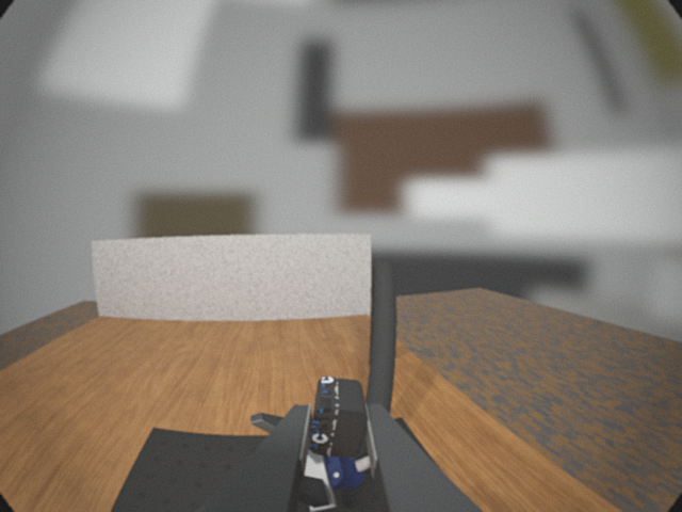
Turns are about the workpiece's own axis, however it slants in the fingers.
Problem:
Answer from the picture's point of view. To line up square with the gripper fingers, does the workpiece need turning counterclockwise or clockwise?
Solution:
Counterclockwise
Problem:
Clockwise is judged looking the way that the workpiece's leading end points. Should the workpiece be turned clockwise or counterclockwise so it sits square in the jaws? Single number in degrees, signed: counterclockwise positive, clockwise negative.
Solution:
+8
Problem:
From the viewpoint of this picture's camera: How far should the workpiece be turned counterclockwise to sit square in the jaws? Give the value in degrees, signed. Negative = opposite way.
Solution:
+8
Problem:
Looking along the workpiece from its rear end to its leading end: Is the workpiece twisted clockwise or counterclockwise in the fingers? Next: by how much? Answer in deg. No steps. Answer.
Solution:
Clockwise, 8 deg
